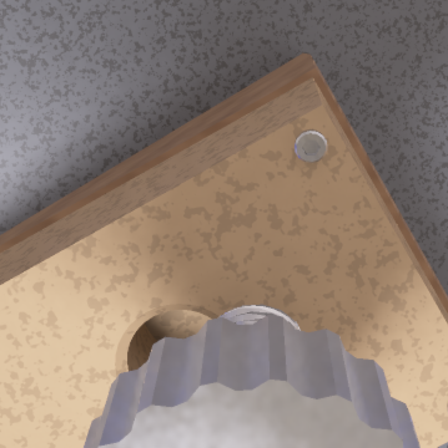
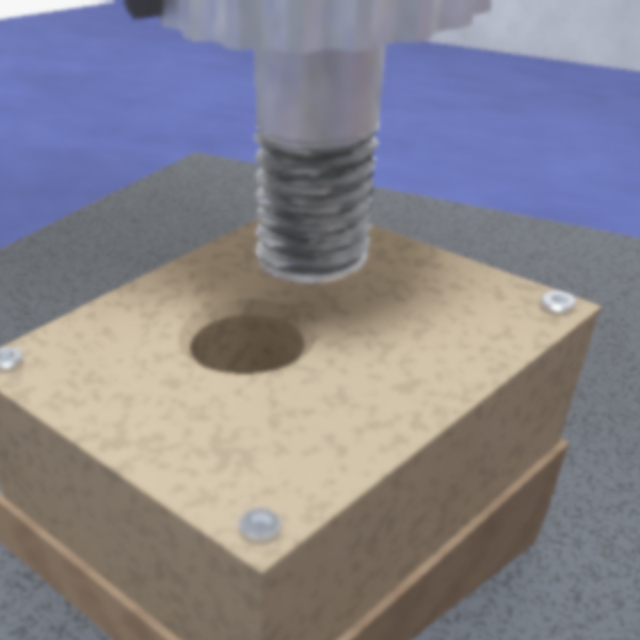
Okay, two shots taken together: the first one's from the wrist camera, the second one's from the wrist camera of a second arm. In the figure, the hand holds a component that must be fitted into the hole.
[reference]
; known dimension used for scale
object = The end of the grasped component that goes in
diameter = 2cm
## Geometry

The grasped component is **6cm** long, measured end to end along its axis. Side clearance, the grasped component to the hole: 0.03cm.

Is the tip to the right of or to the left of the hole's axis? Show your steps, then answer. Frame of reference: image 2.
Tip at (311, 258), hole at (246, 334)
Gap along the axis ≈ 9.0 mm
Pushed straight in, it lands at (310, 304)
Its miss has a component of 63.1 px right
Scale that way ≈ 5.52 px/mm
Offset = 63.1 / 5.52 = 11.4 mm
=> Right
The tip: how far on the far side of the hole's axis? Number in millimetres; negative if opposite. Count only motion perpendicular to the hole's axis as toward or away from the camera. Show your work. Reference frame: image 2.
Image 2: tip at (311, 258), hole at (246, 334)
Image 1: tip at (253, 352), hole at (180, 364)
Let g be the gap along the axis, d the offset away from image 2's camera, and s the offset to the right in image 2
s ≈ 11.4 mm
In image 2 it looks 12.8 mm out along the axis: 0.85 g + 0.53 d - 0.02 s = 12.8
In image 1 it looks -3.9 mm out along the axis: 0.43 g - 0.89 d + 0.13 s = -3.9
Solving: g = 8.9 mm, d = 10.3 mm
=> 10.3
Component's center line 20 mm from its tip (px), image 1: (253, 404)
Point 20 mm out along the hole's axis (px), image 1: (171, 414)
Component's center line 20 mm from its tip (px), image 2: (316, 142)
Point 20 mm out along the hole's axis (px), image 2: (244, 226)
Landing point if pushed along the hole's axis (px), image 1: (253, 332)
